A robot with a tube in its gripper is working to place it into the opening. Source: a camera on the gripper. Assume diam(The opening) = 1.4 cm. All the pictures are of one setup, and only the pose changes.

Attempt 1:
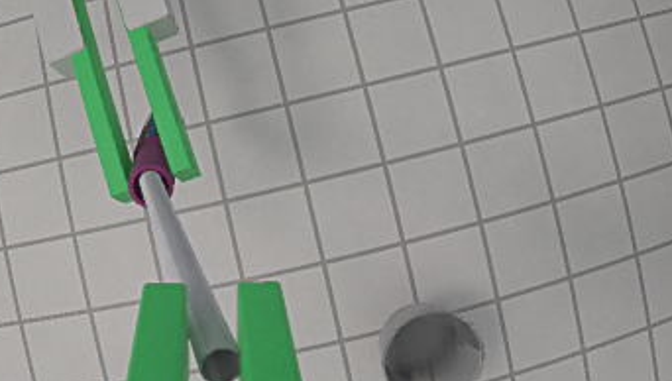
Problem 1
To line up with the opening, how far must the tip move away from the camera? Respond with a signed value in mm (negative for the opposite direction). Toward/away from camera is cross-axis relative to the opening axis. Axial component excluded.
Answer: 3
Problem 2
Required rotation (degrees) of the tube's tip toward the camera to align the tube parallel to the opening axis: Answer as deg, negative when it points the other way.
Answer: 8
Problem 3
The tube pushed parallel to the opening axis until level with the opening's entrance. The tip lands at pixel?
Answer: [150, 179]
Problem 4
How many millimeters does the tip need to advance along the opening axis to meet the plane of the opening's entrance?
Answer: 2 mm

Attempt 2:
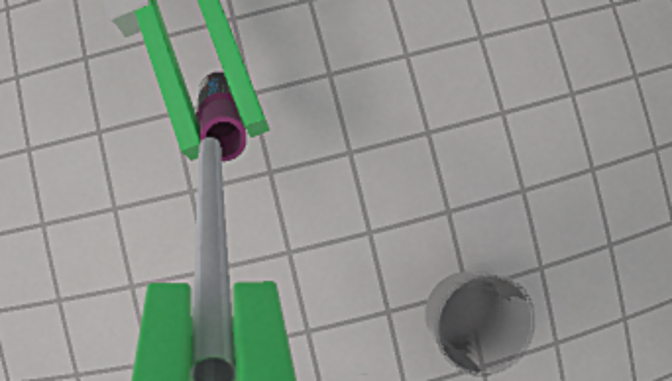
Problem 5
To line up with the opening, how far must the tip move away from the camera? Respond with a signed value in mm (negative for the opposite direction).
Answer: -3
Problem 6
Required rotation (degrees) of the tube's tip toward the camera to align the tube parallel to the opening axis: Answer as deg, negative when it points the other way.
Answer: 0
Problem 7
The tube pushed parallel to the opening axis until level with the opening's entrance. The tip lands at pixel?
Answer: [209, 147]
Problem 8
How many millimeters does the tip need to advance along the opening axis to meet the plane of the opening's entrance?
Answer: Hard to tell from this far: about 0 to 5 mm. A closer look would help.

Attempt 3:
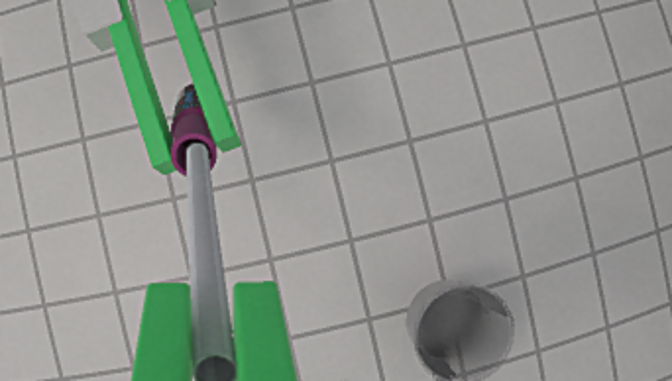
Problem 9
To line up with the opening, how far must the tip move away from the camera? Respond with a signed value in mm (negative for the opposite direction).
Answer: 1
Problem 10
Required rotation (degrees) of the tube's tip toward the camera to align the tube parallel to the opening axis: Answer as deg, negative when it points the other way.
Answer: 2
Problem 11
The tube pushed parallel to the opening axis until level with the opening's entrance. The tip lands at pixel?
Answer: [197, 152]
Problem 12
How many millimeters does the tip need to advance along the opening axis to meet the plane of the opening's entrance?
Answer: Hard to tell from this far: about 0 to 6 mm. A closer look would help.

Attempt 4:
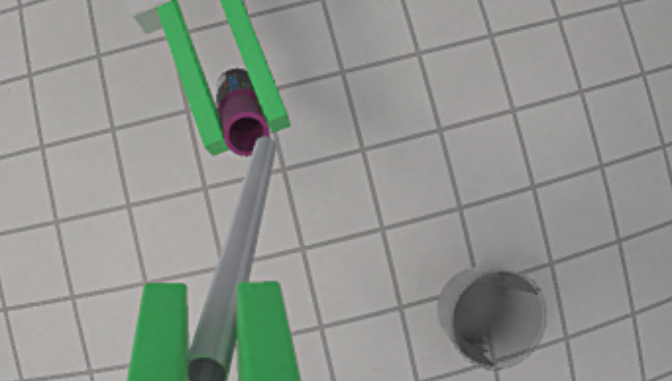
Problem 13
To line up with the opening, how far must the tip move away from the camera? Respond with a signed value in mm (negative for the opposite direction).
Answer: -5
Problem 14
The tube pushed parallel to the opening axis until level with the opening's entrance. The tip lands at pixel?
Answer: [264, 143]
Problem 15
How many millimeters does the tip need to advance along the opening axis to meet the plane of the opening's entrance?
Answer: Hard to tell from this far: about 0 to 9 mm. A closer look would help.

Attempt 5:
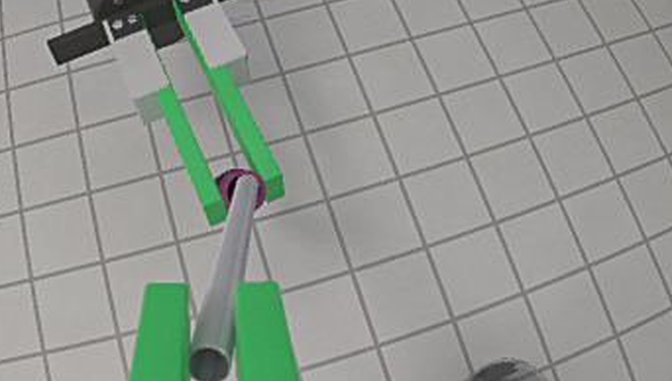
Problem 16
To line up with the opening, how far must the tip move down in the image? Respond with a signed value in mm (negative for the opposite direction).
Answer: 3
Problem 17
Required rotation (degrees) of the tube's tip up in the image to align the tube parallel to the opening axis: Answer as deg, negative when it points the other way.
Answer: -14
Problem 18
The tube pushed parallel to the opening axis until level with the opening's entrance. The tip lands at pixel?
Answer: [244, 185]
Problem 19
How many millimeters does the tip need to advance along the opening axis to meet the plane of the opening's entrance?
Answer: Hard to tell when looking along the axis: about 0 to 16 mm. A side view would settle it.

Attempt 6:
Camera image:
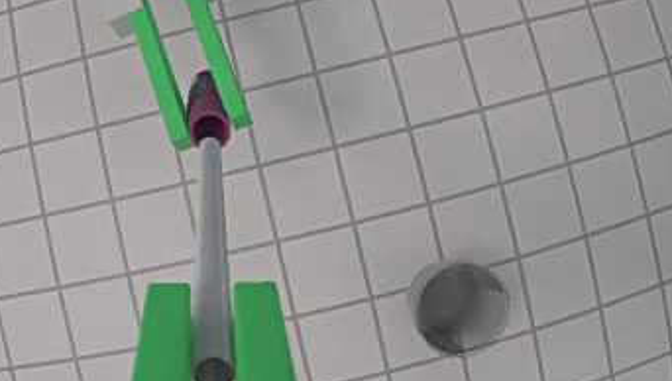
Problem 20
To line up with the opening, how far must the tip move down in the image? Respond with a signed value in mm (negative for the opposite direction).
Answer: 0
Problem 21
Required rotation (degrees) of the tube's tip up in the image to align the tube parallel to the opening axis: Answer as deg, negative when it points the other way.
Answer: 0
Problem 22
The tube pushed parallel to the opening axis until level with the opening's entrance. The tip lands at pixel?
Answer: [209, 131]
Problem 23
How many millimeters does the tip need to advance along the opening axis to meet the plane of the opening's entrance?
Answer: Hard to tell when looking along the axis: about 1 to 30 mm. A side view would settle it.

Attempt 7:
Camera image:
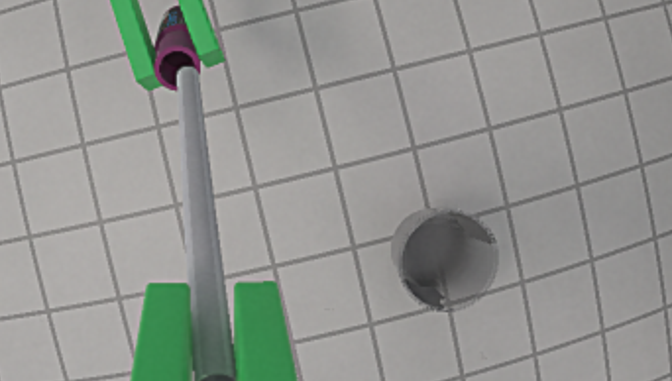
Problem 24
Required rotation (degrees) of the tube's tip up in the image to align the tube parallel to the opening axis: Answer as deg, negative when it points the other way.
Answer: -8
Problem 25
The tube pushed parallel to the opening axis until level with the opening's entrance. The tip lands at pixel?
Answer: [188, 68]
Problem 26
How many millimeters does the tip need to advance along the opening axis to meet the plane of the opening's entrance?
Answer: Hard to tell when looking along the axis: about 0 to 17 mm. A side view would settle it.

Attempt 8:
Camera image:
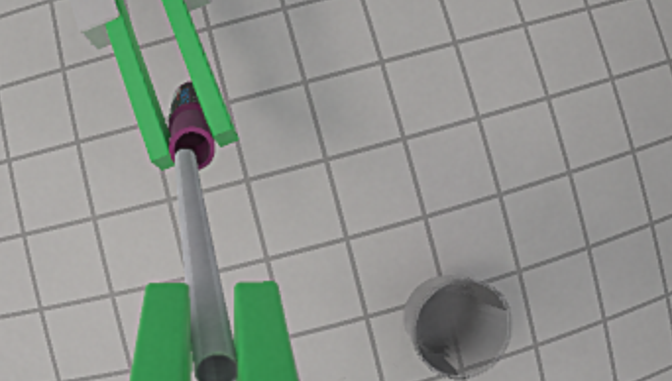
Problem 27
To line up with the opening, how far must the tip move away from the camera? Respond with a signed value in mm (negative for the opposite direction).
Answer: -3
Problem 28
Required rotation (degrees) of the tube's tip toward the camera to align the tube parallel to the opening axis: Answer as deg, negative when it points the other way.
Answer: 1
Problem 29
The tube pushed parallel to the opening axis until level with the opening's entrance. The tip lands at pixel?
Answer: [185, 156]
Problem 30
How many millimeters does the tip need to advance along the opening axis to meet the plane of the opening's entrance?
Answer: Hard to tell from this far: about 0 to 8 mm. A closer look would help.
